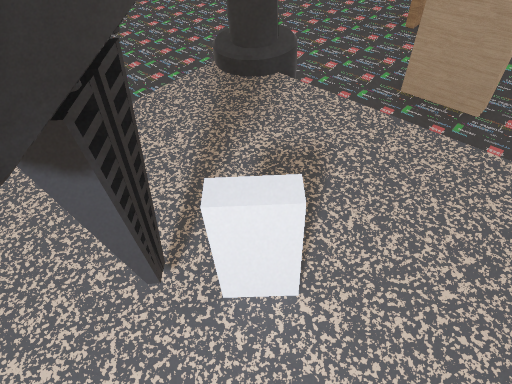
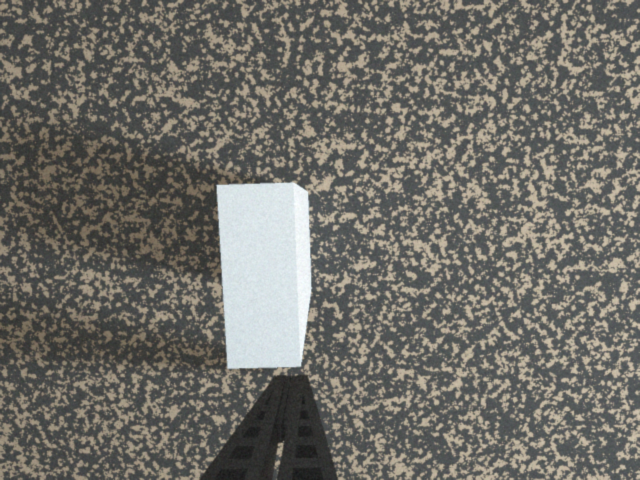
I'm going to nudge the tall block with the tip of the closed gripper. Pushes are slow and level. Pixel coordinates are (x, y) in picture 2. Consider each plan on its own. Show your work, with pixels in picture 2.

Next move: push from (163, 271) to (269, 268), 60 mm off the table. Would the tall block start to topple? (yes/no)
Center of mass: (279, 254)
The push is 60 mm up, and the edge of the base is 8 mm past the center of mass.
Tipping takes table friction over about 0.1, and most tables have more.
Answer: yes

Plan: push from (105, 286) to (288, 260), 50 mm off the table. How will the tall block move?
Center of mass: (279, 254)
The push is 50 mm up, and the edge of the base is 8 mm past the center of mass.
Tipping takes table friction over about 0.2, and most tables have more.
Answer: It starts to tip over.
